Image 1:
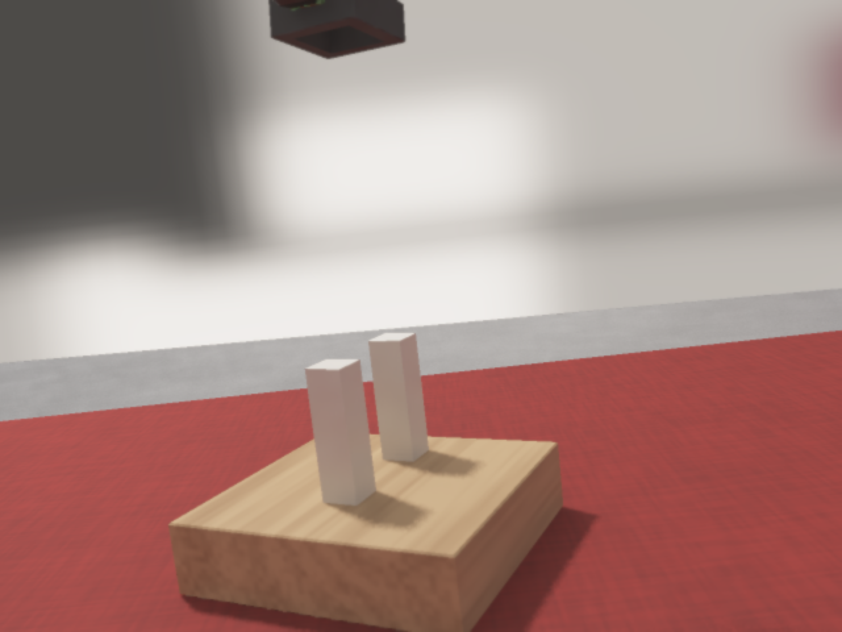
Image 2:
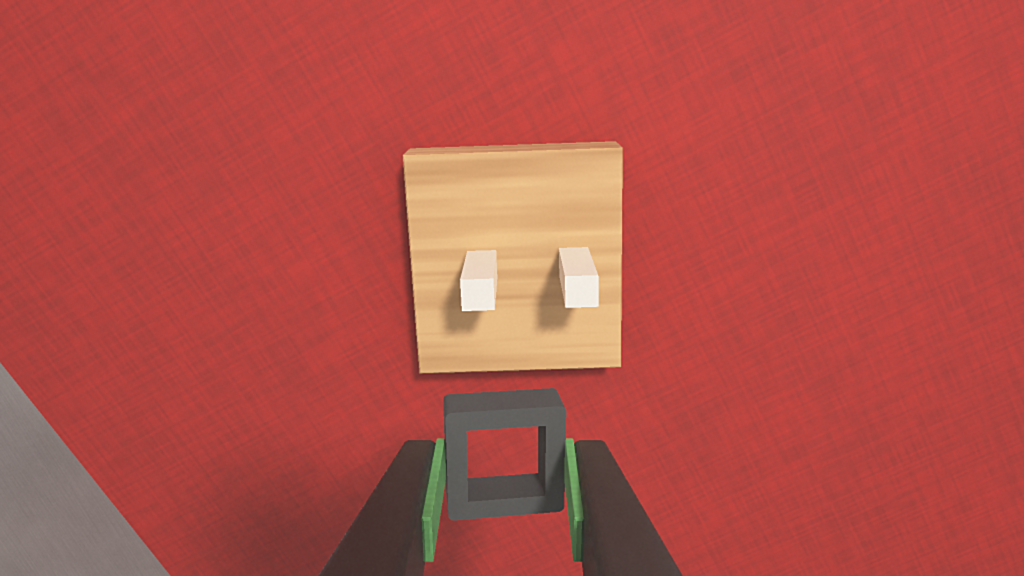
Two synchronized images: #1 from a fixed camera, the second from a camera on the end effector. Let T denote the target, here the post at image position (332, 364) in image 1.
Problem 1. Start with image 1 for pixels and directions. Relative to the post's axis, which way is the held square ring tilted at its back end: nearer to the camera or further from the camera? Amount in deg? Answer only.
Further, 7°

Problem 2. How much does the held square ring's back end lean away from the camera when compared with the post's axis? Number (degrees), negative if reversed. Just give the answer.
+7

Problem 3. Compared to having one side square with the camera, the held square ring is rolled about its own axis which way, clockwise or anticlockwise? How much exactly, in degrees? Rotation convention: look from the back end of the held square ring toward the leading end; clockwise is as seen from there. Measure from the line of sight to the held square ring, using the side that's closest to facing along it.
Clockwise, 33°

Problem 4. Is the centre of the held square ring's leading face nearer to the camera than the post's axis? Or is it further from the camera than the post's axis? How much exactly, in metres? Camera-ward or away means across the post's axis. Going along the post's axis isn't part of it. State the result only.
Further, 0.003 m

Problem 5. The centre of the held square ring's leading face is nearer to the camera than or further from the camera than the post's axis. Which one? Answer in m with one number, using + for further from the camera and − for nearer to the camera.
+0.003

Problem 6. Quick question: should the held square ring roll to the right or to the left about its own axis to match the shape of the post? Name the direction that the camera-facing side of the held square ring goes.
Right

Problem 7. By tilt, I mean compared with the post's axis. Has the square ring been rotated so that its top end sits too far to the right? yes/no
yes

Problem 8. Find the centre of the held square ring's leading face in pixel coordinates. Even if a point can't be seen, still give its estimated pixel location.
(339, 40)

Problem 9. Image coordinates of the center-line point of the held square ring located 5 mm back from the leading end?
(338, 20)

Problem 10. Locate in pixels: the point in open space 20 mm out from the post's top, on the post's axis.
(323, 290)

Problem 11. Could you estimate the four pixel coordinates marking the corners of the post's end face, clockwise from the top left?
(304, 368), (326, 359), (360, 359), (339, 369)

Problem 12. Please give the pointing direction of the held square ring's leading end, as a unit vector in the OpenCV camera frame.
[0.05, 1.00, 0.03]

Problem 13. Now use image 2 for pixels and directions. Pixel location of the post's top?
(477, 294)

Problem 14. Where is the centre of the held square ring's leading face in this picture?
(501, 442)

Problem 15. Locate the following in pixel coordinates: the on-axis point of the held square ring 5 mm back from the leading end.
(503, 453)

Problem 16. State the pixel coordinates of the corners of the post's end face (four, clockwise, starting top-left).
(460, 279), (493, 278), (494, 310), (462, 311)

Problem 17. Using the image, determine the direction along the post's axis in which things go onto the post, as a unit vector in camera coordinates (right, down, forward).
[0.00, -0.30, 0.95]

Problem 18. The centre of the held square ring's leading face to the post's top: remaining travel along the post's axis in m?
0.084 m

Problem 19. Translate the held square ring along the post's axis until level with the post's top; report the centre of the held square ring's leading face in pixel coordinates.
(505, 319)

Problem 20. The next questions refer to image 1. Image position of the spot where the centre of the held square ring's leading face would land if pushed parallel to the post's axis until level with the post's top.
(377, 356)

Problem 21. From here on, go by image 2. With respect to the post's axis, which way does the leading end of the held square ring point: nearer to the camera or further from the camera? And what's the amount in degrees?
Further, 1°
